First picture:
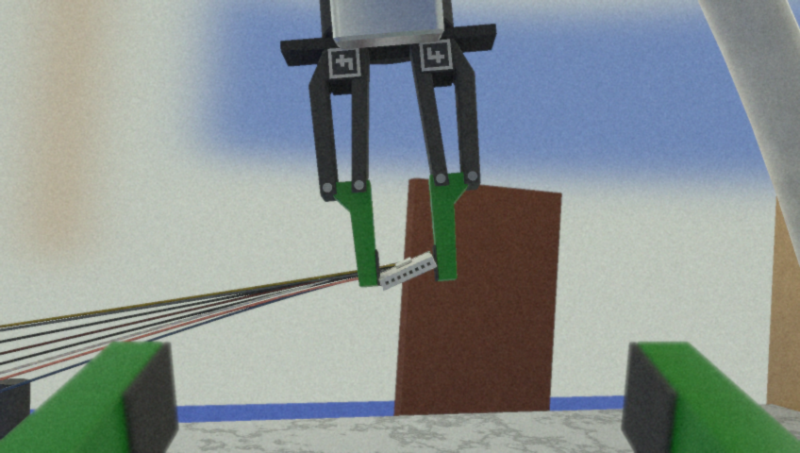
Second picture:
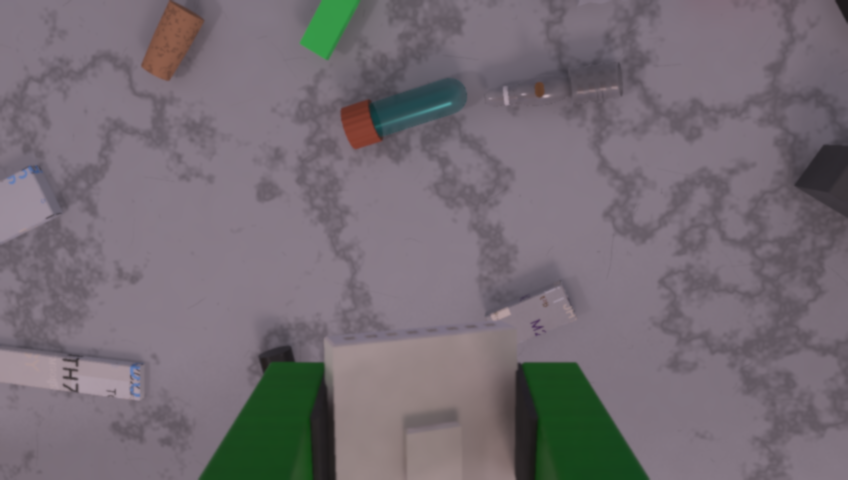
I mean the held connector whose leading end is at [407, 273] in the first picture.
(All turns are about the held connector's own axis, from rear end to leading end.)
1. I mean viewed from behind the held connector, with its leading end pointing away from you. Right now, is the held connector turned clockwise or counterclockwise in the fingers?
Clockwise

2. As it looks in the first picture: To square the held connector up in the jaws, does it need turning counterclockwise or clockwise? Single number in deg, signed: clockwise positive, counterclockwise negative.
20

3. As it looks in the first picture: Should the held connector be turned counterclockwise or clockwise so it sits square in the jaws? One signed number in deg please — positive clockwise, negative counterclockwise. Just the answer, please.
20
